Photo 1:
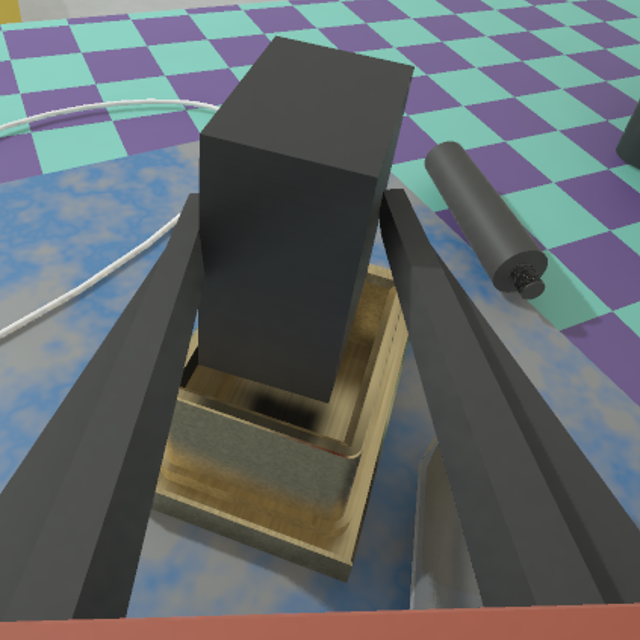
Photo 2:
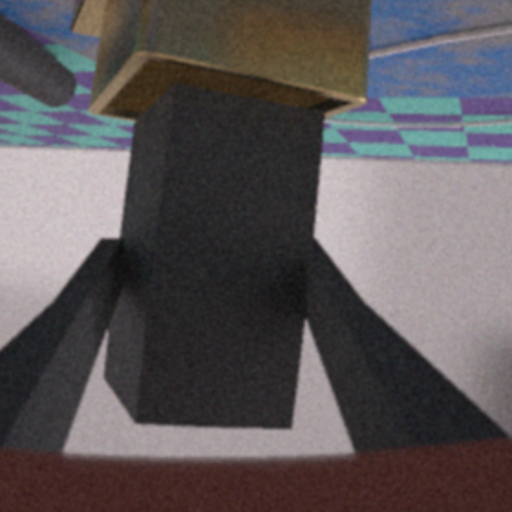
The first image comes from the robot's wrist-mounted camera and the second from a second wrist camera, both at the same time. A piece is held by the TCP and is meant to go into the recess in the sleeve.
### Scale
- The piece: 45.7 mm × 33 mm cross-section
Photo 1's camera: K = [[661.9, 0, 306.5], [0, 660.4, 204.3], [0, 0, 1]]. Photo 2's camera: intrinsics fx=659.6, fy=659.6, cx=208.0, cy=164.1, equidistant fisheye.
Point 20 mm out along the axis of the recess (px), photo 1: [305, 275]
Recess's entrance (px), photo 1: [297, 329]
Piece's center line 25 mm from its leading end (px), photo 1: [298, 247]
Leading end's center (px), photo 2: [219, 117]
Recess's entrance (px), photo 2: [210, 108]
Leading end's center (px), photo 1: [289, 316]
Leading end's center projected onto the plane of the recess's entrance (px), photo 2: [220, 112]
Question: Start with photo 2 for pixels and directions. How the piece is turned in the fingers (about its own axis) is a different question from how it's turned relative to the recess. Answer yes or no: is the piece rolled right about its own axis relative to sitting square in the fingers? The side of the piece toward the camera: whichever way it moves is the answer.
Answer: Yes
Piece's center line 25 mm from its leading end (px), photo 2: [207, 223]
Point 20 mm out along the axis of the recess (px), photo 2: [200, 193]
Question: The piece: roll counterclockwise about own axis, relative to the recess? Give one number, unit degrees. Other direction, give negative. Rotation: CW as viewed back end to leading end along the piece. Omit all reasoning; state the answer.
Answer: 2.1
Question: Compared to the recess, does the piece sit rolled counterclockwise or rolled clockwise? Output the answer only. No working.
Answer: Counterclockwise
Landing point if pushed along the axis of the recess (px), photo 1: [289, 319]
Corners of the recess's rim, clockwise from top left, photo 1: [262, 246], [391, 284], [344, 437], [184, 382]
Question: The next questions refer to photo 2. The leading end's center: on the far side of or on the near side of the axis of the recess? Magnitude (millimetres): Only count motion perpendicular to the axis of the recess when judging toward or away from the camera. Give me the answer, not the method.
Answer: 3 mm to the far side
